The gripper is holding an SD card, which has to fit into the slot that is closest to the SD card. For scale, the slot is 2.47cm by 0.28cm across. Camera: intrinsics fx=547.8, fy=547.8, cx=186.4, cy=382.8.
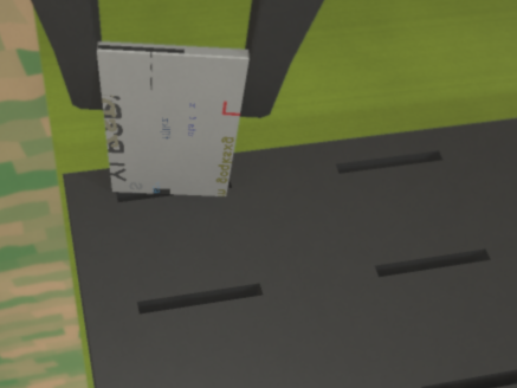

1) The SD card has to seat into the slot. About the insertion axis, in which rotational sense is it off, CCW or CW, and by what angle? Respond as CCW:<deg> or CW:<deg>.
CW:12

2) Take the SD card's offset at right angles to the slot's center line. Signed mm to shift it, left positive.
-1.0 mm

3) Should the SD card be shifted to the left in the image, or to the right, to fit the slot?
It should be shifted to the right.
